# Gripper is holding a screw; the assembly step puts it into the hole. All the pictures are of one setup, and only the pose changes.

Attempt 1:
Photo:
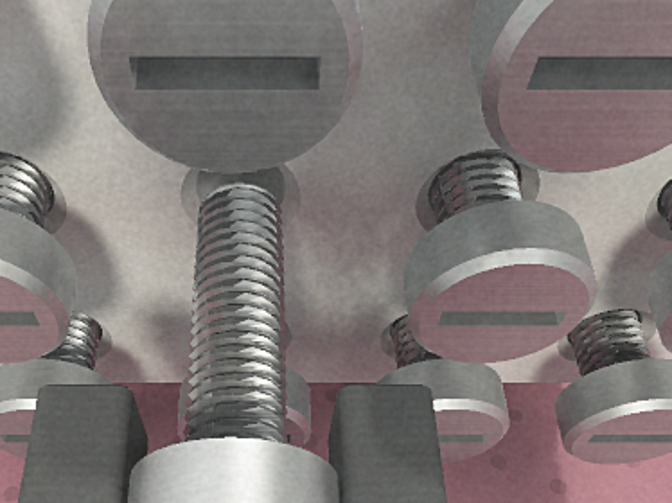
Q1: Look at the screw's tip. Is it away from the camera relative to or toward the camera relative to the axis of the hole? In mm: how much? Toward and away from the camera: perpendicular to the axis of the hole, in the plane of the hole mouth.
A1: 0 mm
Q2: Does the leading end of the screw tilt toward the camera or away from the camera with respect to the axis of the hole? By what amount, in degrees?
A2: 0 degrees
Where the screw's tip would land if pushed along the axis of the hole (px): [240, 198]
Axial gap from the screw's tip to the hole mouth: 3 mm

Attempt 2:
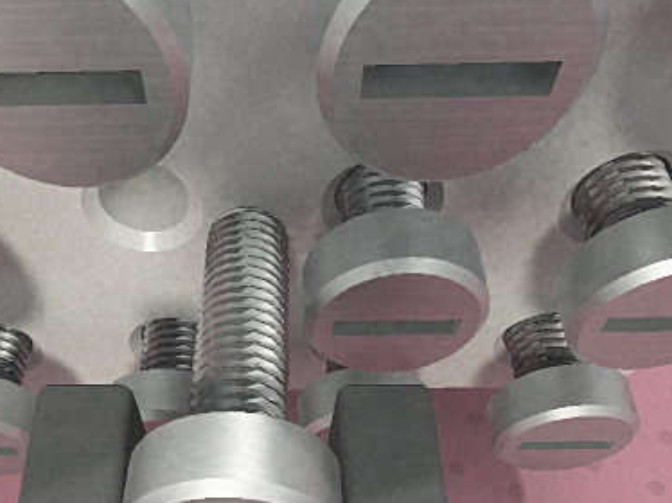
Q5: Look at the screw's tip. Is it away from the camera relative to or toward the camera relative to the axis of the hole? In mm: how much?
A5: 3 mm away
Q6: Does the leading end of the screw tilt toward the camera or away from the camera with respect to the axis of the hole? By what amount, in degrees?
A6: 9 degrees away
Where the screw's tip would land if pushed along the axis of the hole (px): [247, 234]
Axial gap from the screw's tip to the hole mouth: 1 mm

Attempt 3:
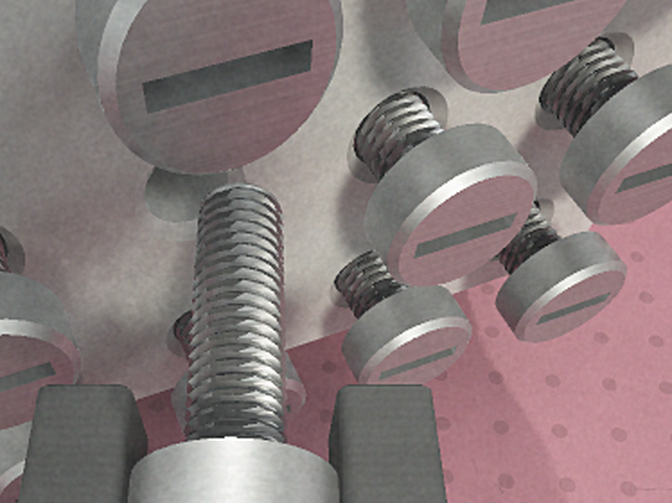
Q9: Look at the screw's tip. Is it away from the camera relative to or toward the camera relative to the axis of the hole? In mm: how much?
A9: 0 mm
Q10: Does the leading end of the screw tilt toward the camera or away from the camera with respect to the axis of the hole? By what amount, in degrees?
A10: 7 degrees away
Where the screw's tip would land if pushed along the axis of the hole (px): [222, 178]
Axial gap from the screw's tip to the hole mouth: 7 mm

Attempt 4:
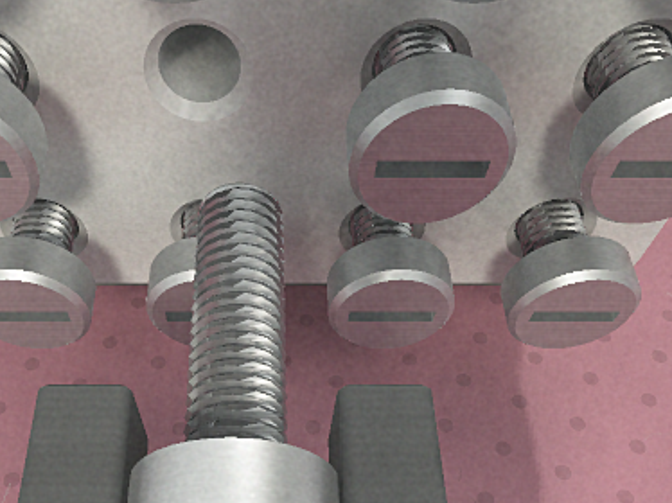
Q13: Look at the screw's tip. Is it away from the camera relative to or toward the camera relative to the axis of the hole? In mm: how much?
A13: 2 mm away
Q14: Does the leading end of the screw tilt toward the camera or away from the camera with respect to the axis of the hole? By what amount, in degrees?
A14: 0 degrees
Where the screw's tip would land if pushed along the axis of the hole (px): [243, 91]
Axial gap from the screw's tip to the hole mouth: 26 mm

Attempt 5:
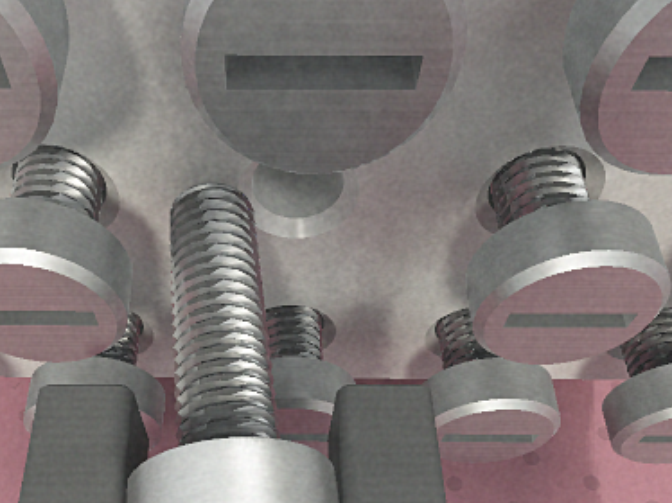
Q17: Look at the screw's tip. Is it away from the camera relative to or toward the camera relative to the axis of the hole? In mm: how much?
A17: 2 mm away
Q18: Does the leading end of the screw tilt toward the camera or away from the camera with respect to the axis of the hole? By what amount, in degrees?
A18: 1 degree away
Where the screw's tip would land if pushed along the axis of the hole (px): [211, 202]
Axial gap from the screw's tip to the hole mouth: 2 mm

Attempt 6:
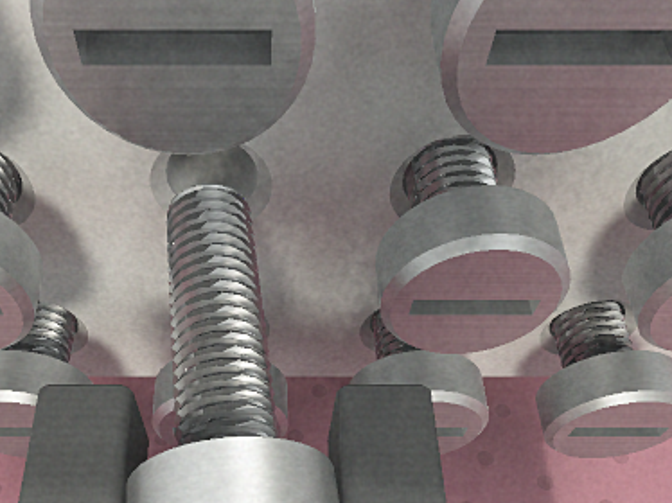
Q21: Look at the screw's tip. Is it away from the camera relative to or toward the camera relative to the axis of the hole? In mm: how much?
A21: 2 mm away
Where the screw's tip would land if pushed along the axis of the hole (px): [209, 197]
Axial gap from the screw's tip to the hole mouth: 3 mm

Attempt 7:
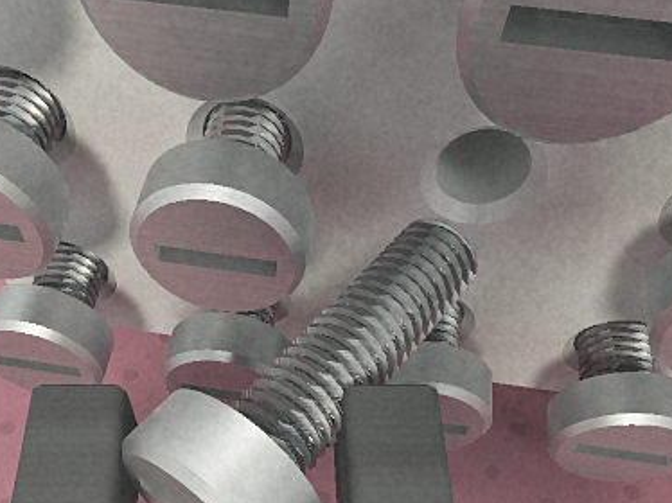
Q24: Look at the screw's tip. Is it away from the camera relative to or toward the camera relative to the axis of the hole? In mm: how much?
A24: 2 mm away
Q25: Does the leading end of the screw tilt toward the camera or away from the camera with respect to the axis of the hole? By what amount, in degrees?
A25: 8 degrees away
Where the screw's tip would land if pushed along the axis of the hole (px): [443, 193]
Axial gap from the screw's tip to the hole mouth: 12 mm

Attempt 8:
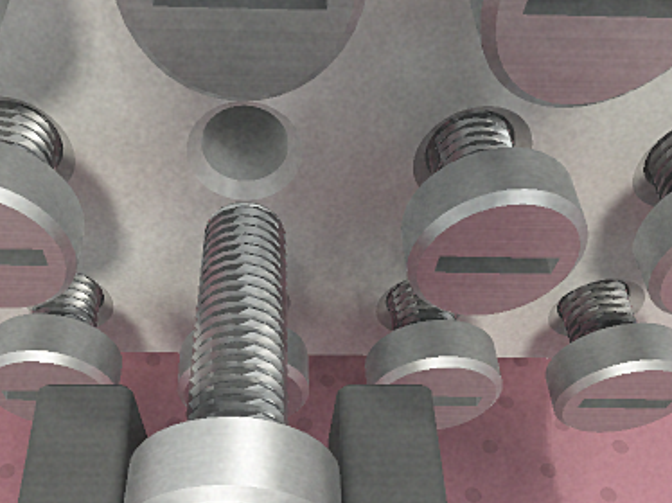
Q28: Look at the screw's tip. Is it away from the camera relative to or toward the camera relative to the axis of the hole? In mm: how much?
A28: 5 mm away
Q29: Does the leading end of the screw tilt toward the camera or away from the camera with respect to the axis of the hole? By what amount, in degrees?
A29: 5 degrees away
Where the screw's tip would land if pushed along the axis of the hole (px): [246, 182]
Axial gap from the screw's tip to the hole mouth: 11 mm
